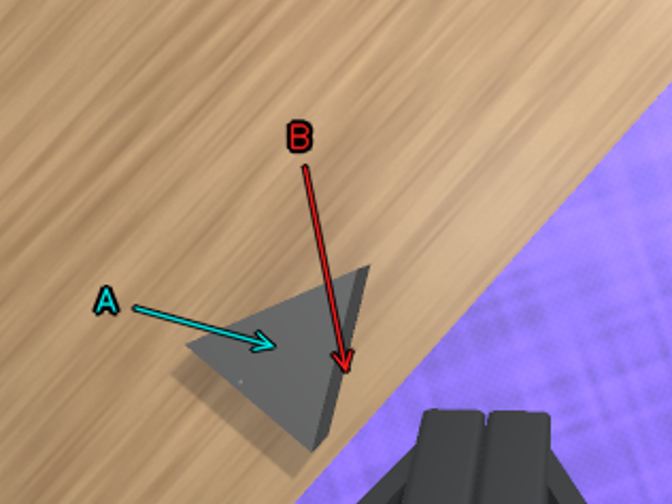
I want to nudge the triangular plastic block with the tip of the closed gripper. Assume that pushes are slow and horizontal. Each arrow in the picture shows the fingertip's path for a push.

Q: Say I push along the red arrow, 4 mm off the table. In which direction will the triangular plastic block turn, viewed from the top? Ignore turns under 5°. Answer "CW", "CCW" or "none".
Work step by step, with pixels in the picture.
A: The push goes from [305, 166] to [345, 369].
In the picture, it goes mostly down.
The center of mass is at [293, 349]. Projected to the push's height, it's at [297, 347].
The push's line passes right of the center of mass.
Pushing down, right of the center of mass, turns it clockwise.
Answer: CW
